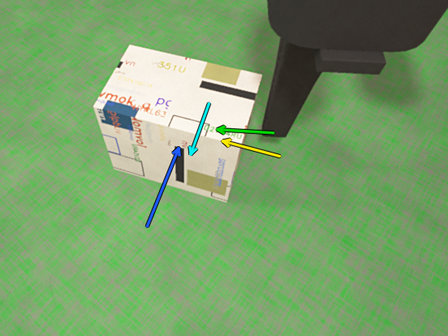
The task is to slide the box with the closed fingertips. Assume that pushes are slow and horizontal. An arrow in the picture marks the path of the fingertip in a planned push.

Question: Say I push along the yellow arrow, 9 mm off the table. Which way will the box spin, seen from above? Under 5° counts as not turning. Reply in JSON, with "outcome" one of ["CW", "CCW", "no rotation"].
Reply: {"outcome": "CCW"}
